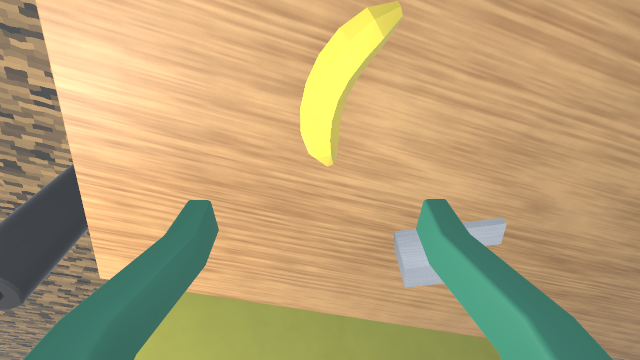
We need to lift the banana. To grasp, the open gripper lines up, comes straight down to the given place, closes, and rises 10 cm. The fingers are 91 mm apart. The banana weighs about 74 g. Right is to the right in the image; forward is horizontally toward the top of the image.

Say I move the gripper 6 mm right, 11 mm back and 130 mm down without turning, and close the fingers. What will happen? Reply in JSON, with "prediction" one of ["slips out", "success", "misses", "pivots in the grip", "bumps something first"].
{"prediction": "success"}
